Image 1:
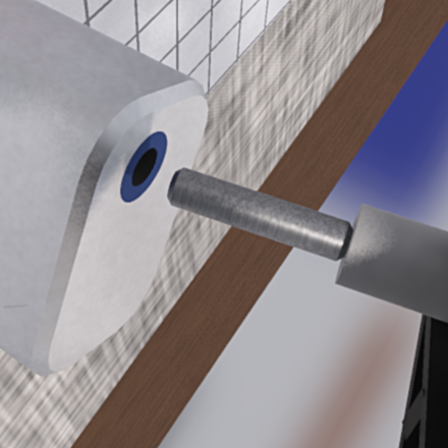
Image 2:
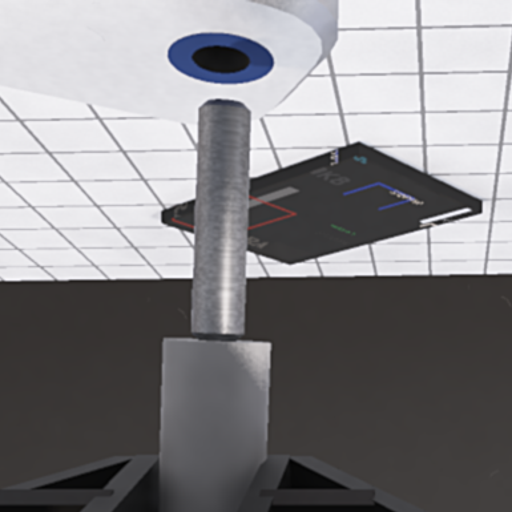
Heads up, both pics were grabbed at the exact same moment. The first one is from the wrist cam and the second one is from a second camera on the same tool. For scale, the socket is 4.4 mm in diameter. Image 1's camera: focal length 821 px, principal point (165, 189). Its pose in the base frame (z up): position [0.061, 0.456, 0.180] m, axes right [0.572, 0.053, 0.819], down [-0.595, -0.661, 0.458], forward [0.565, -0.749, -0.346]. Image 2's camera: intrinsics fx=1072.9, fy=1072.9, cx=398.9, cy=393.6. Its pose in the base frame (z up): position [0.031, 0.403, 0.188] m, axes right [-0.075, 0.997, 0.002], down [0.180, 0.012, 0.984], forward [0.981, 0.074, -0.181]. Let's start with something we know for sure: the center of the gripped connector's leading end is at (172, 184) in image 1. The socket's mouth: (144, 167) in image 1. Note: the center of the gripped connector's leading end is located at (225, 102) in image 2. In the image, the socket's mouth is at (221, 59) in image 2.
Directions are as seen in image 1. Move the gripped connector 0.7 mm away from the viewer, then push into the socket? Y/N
No. Tilt the gripped connector's rear end 10° toward the bottom of the picture and 10° toward the viewer, pivoting on its tip. Then make that move, and slide it straight in.
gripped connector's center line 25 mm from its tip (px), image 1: (421, 267)
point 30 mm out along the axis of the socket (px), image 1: (417, 318)
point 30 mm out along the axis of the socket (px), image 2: (209, 447)
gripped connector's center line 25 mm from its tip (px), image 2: (214, 431)
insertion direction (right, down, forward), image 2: [0.00, -0.98, 0.18]
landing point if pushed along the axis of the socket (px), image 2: (226, 56)
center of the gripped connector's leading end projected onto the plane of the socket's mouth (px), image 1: (141, 167)
